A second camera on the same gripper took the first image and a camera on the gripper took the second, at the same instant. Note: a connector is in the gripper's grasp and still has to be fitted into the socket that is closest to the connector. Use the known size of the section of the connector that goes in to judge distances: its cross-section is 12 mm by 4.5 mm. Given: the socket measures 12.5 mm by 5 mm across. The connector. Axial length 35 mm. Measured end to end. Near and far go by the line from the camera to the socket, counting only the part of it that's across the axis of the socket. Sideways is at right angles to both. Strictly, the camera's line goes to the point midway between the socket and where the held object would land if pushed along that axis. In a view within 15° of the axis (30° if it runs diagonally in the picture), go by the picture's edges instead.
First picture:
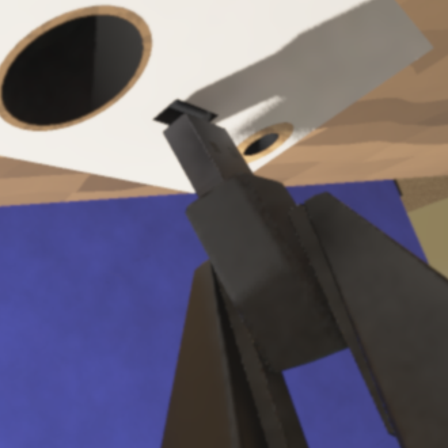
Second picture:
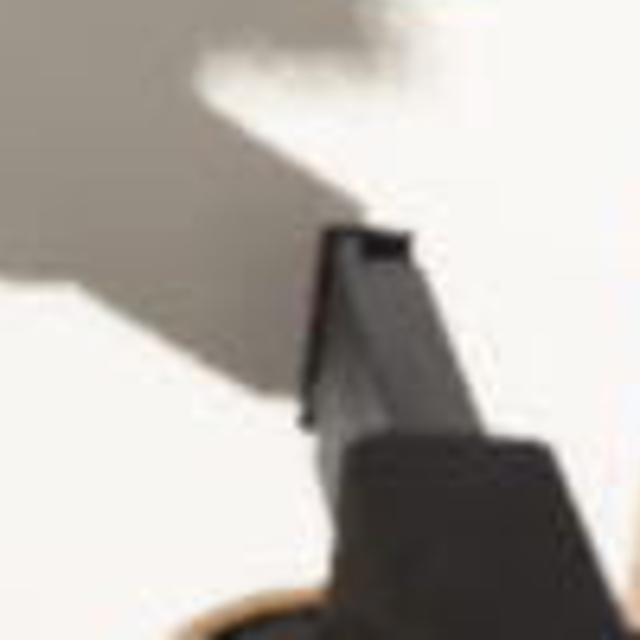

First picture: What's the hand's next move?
It's lined up and straight, so slide it straight in.
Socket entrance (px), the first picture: (186, 117)
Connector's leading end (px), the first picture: (194, 129)
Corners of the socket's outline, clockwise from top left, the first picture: (150, 120), (176, 97), (219, 115), (195, 134)
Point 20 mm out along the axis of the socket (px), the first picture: (253, 228)
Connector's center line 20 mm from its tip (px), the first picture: (262, 244)
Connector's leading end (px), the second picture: (366, 363)
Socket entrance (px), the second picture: (355, 331)
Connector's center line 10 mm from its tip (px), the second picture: (419, 521)
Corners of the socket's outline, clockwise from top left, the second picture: (320, 223), (419, 226), (389, 436), (293, 433)
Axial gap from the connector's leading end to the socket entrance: 2.3 mm
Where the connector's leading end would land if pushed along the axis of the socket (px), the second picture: (355, 329)
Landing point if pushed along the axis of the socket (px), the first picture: (187, 117)
